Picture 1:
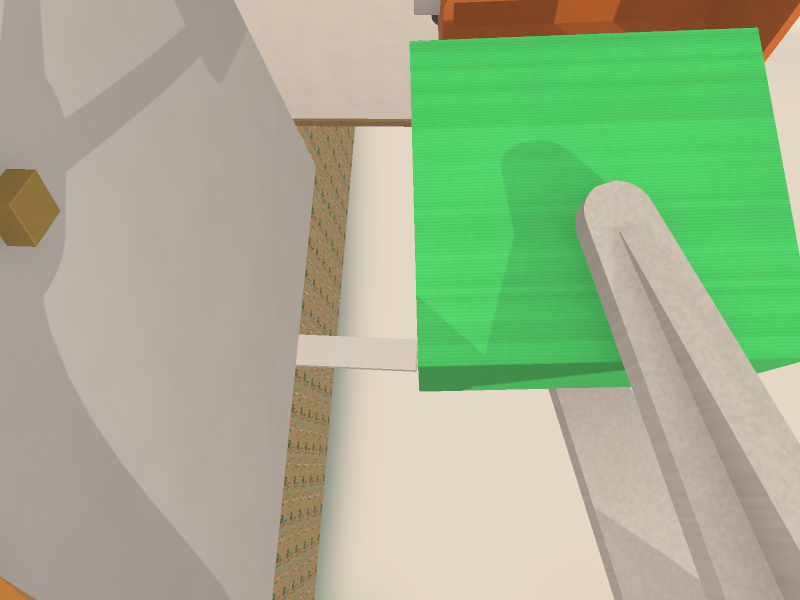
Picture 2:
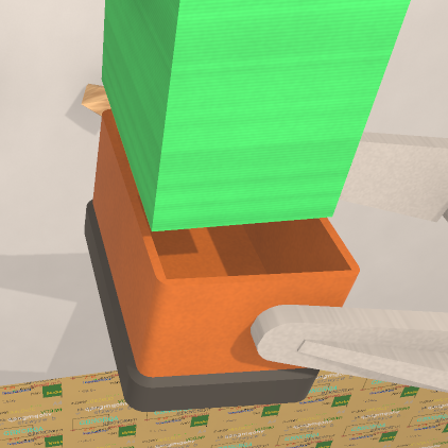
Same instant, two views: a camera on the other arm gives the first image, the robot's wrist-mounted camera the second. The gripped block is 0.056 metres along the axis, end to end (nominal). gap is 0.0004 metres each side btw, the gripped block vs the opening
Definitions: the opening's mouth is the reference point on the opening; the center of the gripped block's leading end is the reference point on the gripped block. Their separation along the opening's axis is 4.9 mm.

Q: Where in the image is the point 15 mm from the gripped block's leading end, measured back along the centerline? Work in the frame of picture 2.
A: x=212, y=72
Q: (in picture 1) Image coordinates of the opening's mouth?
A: x=603, y=62
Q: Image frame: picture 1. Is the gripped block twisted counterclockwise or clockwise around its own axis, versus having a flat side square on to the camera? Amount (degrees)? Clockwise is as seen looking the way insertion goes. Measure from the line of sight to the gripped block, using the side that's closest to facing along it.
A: 15 degrees clockwise
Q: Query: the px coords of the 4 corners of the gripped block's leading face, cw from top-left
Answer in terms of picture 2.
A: x=101, y=79, x=238, y=69, x=332, y=217, x=151, y=232
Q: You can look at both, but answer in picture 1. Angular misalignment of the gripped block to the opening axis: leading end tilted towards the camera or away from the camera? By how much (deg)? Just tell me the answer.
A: 3 degrees towards
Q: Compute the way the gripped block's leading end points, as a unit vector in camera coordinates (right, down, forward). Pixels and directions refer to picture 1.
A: [-0.02, -0.97, 0.25]
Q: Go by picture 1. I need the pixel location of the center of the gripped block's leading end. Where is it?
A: x=561, y=90
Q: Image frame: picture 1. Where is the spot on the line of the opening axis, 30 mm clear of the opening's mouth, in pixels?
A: x=621, y=203
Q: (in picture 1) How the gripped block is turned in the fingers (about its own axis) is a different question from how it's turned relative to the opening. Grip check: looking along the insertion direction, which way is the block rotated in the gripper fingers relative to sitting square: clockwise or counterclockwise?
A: Counterclockwise
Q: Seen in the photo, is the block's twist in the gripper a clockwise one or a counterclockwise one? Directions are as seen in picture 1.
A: It's a counterclockwise twist.
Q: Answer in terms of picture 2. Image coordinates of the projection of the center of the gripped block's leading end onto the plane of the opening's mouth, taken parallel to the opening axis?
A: x=196, y=159
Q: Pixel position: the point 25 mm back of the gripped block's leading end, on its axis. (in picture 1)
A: x=572, y=211
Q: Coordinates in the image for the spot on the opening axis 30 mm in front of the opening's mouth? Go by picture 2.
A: x=249, y=38
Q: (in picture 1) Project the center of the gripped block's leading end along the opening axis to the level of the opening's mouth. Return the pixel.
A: x=559, y=68
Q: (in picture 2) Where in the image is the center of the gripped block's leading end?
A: x=201, y=139
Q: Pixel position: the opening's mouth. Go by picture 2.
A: x=213, y=180
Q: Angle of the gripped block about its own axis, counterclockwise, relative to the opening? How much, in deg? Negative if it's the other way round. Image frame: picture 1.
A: -1
